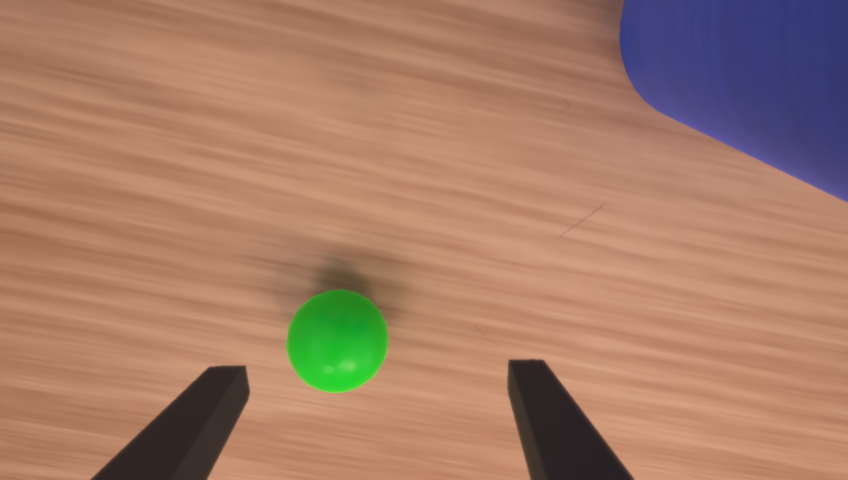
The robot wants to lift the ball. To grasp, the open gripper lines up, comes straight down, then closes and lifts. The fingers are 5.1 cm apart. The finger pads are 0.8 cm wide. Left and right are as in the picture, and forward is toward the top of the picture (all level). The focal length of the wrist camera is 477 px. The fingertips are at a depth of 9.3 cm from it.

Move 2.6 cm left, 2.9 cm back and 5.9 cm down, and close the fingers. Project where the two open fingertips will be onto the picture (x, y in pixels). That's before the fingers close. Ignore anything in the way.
(242, 344) and (394, 340)

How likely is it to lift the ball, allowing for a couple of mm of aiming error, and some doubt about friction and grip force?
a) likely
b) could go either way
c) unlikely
a
